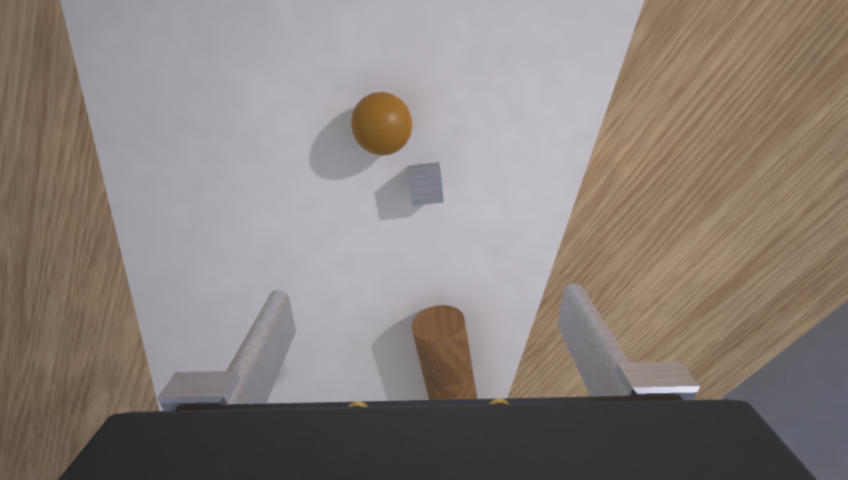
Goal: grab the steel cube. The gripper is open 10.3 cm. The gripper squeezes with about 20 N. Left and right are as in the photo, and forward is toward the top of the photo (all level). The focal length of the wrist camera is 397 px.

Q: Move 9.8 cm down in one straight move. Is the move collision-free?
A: Yes.

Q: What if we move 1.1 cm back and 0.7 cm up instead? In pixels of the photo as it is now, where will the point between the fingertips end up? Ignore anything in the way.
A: (426, 343)

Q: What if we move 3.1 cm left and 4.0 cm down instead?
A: (359, 257)

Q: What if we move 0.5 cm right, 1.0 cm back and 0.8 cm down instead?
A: (438, 316)

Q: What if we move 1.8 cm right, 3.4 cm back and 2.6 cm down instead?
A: (463, 332)

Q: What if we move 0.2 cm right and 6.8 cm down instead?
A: (427, 230)

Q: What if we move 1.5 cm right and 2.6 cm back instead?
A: (460, 358)

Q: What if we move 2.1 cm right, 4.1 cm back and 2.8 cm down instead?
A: (467, 338)

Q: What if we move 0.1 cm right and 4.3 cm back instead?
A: (428, 387)
